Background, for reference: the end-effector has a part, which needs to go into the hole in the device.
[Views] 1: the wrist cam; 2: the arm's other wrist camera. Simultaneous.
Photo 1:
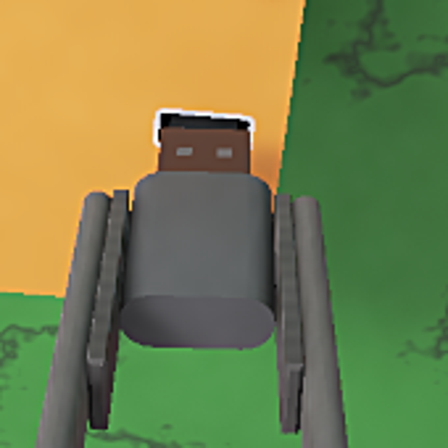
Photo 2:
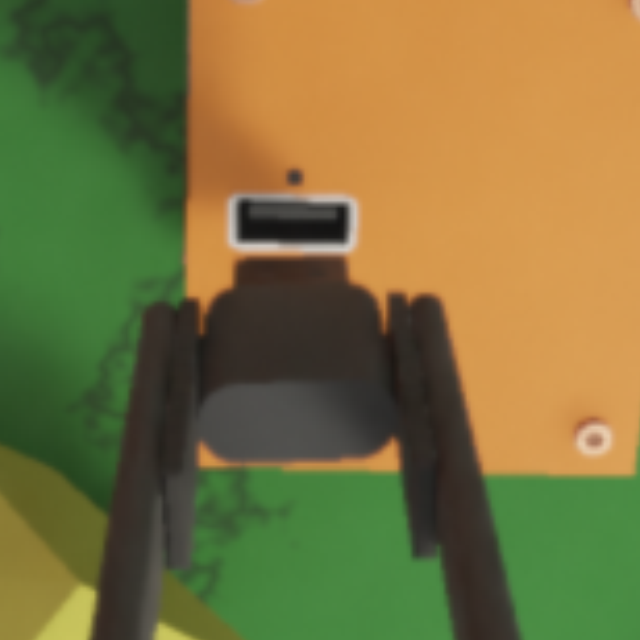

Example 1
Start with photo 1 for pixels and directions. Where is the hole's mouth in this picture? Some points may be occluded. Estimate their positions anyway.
(203, 131)
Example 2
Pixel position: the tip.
(205, 141)
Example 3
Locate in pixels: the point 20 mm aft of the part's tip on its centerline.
(201, 235)
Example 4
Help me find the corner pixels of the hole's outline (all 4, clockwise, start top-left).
(160, 112), (250, 119), (246, 151), (157, 143)
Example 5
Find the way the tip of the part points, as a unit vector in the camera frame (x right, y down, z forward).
[0.02, -0.54, 0.84]
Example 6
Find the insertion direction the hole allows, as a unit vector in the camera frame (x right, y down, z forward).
[0.02, -0.51, 0.86]
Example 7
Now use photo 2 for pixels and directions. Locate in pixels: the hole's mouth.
(292, 222)
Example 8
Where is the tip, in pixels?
(291, 274)
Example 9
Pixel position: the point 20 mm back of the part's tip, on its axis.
(294, 350)
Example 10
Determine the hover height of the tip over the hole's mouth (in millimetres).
7
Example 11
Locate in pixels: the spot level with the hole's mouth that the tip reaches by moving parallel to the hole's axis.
(290, 248)
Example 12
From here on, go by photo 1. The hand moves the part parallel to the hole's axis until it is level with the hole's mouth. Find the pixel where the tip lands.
(206, 113)
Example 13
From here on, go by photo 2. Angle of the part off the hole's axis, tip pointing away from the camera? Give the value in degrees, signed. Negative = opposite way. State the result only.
2
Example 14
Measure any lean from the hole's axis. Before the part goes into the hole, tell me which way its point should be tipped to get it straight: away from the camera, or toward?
Toward
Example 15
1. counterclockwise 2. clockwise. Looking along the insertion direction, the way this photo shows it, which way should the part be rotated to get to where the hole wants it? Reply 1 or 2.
2
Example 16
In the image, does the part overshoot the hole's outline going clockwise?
No.
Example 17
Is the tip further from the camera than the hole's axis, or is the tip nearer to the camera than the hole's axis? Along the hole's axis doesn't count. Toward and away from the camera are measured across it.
further
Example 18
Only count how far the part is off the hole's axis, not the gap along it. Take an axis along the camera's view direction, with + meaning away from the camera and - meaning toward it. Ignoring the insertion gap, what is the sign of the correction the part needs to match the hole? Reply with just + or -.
-
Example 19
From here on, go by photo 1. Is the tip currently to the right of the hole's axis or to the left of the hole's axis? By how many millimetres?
0 mm
